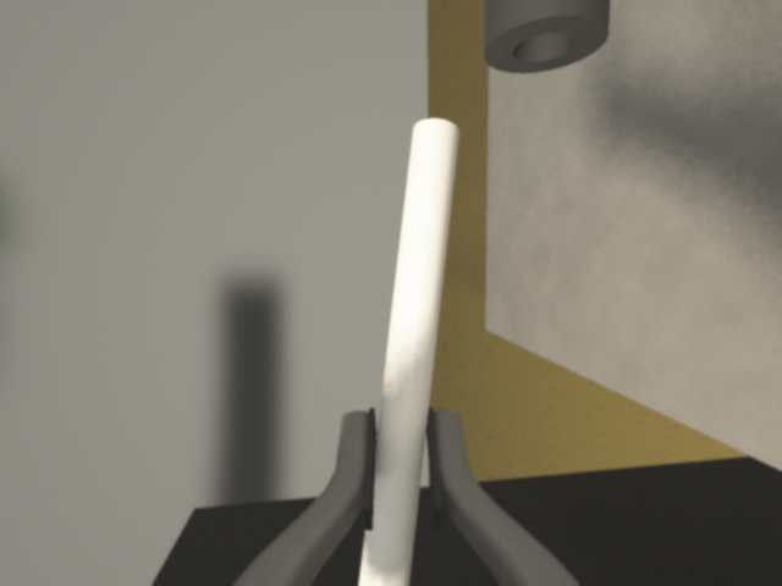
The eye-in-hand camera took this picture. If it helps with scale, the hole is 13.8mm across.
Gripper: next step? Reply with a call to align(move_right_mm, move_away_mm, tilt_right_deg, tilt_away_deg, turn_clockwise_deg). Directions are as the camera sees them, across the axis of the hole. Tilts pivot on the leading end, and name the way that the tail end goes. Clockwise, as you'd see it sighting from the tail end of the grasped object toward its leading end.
align(27.3, -17.4, 5, 13, 0)
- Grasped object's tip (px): x=436, y=131
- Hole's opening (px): x=543, y=48
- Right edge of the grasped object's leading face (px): x=459, y=131
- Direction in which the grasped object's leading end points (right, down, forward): [0.12, -0.99, 0.07]
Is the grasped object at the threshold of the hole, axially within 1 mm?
No
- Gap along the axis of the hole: 12 mm
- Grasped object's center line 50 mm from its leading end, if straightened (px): x=437, y=297
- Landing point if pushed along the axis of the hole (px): x=435, y=89
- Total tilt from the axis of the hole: 14 degrees
